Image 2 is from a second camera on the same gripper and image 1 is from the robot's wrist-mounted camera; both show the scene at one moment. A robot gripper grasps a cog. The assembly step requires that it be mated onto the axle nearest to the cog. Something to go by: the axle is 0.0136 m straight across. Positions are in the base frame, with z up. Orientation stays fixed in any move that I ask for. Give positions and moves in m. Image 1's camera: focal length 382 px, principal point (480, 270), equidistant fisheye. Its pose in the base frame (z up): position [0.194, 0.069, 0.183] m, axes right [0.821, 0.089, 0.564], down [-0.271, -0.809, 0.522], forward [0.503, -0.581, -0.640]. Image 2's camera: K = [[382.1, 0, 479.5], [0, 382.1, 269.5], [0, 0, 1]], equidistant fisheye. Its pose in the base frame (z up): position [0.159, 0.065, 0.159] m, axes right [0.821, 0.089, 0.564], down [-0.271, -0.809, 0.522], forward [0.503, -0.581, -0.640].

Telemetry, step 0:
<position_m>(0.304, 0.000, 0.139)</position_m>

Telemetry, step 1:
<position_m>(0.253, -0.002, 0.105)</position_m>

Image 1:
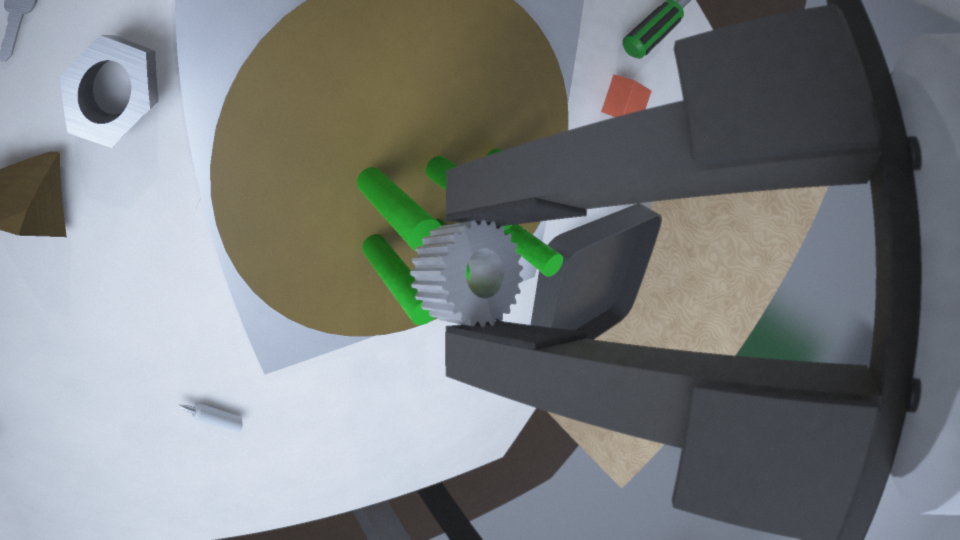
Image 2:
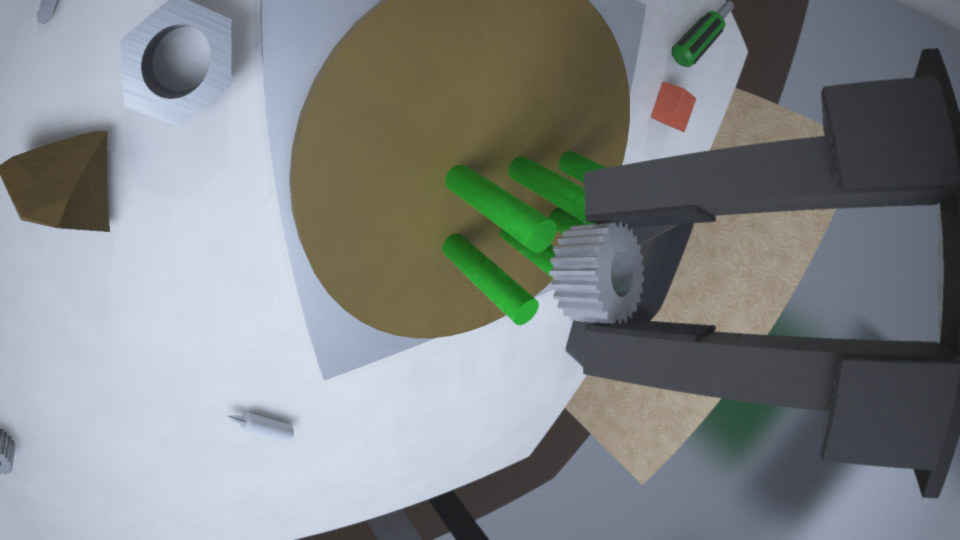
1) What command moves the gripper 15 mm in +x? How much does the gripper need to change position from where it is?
(0.015, 0.000, 0.000)
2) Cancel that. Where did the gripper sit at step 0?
(0.304, 0.000, 0.139)
